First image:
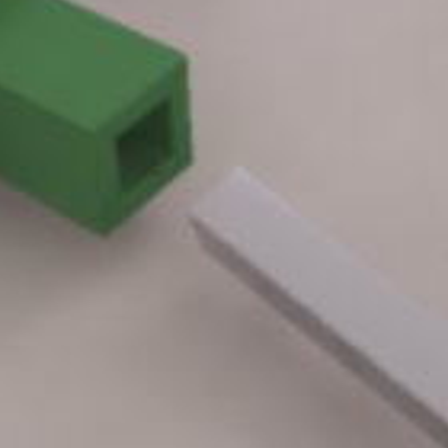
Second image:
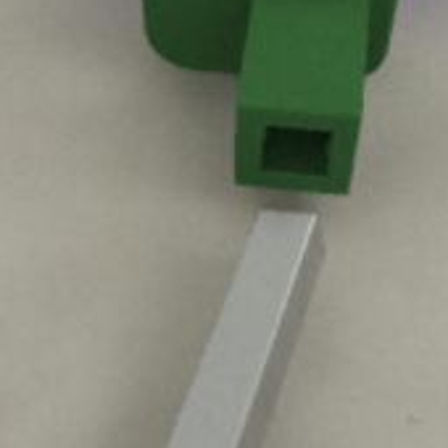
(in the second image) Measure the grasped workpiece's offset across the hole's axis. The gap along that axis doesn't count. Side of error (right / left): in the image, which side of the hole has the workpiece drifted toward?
Right

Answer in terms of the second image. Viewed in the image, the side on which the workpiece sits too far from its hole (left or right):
Right

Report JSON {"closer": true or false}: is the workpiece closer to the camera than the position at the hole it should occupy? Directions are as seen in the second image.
{"closer": false}

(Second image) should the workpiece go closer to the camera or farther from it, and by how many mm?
closer to the camera, 5.5 mm

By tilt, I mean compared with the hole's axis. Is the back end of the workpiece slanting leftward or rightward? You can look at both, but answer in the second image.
It slants leftward.

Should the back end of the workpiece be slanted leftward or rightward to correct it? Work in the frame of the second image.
It should be slanted rightward.

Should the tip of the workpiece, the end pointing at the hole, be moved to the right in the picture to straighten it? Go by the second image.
No

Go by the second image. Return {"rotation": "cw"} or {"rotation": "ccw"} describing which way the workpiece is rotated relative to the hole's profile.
{"rotation": "ccw"}

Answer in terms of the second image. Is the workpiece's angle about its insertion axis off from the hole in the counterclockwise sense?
Yes.
